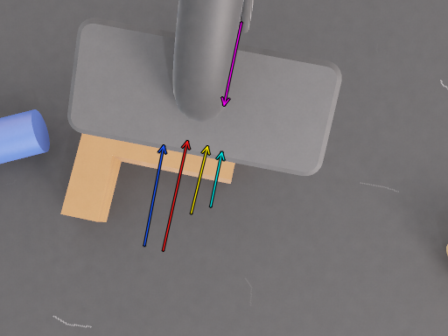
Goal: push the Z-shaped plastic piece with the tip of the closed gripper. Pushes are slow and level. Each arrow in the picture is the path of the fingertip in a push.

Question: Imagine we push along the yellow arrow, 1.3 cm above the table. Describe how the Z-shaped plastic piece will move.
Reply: It slides, and turns counterclockwise by about 25° (seen from above).

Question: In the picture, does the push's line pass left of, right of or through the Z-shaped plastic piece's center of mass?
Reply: Right of it

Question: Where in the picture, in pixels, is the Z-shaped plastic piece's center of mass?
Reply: (160, 150)

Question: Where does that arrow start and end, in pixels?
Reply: From (191, 213) to (207, 146)
